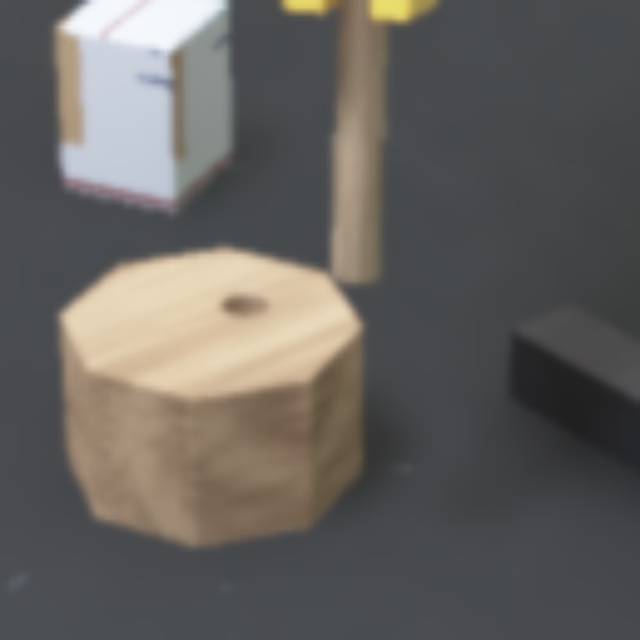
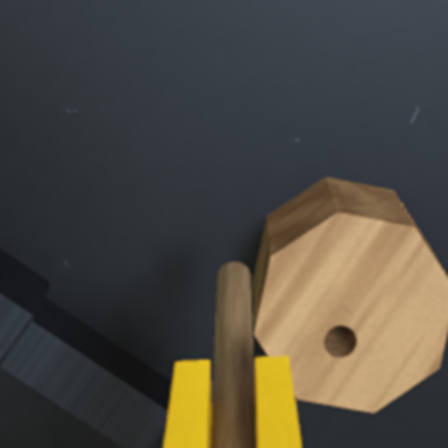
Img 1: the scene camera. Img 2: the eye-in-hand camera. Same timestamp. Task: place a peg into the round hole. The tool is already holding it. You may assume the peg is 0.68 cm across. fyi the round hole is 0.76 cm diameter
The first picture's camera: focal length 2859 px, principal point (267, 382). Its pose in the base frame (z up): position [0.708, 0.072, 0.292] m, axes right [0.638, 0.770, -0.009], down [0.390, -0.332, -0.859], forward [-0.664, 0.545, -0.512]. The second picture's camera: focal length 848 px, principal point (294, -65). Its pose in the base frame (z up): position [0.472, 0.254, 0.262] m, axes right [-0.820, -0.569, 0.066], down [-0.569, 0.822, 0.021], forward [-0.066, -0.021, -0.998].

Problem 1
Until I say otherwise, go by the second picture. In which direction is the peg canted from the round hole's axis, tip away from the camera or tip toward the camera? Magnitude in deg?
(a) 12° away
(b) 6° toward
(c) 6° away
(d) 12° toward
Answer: b

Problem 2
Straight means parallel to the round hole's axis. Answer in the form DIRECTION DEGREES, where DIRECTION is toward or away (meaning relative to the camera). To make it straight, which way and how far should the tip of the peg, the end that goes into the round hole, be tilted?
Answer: away 6

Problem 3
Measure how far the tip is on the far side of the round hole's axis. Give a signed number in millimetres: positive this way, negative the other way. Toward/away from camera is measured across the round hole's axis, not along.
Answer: -28.1

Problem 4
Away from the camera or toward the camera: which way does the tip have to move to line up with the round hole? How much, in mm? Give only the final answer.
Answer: away, 28.1 mm

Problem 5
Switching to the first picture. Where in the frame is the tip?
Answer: (355, 274)

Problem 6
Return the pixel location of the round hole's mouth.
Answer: (244, 304)

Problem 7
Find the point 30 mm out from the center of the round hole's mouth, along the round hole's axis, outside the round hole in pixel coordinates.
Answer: (242, 134)

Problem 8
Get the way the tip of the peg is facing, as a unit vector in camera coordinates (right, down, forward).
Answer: [-0.01, 0.91, 0.42]

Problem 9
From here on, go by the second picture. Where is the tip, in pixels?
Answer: (234, 277)

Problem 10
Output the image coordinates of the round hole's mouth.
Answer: (340, 342)

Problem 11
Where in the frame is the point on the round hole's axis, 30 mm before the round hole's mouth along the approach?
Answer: (358, 418)

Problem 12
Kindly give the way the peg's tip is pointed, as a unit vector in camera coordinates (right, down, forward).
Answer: [-0.07, -0.12, 0.99]

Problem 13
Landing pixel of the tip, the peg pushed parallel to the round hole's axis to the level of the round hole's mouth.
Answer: (234, 236)

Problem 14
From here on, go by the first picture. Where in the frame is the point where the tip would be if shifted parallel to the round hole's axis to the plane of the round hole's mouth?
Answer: (354, 403)
